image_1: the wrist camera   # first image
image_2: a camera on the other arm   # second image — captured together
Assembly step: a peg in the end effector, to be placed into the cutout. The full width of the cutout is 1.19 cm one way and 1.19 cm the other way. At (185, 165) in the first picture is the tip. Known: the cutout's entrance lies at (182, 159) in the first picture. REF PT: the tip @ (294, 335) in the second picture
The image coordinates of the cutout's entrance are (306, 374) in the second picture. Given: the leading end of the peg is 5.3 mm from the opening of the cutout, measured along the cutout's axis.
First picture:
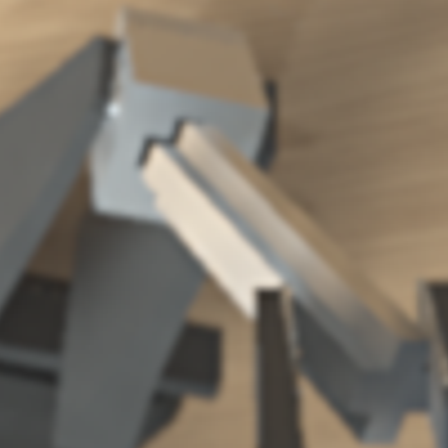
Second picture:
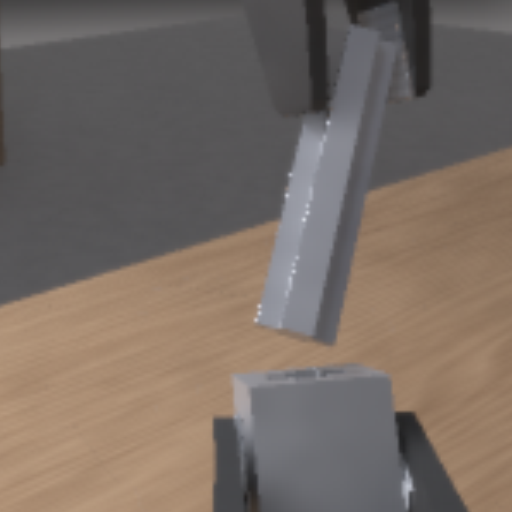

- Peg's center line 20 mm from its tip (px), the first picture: (262, 247)
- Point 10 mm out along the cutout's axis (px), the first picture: (191, 201)
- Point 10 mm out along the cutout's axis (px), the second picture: (299, 301)
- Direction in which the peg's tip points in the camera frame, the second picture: [-0.27, 0.90, -0.35]
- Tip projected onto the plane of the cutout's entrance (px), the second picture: (297, 373)
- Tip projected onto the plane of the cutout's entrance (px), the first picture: (180, 144)
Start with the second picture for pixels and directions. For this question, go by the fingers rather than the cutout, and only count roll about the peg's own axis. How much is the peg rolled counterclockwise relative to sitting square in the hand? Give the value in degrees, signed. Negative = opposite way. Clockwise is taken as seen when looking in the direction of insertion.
-25
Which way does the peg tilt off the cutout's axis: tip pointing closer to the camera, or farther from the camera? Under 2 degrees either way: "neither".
Closer
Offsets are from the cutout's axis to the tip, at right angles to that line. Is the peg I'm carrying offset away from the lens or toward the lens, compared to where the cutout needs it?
It's offset away from the lens.
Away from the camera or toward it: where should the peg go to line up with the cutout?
Toward it
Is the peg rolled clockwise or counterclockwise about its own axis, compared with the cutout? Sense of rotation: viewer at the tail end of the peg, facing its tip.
Clockwise
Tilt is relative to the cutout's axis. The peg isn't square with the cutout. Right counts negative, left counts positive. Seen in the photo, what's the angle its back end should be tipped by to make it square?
19°
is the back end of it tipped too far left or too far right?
right
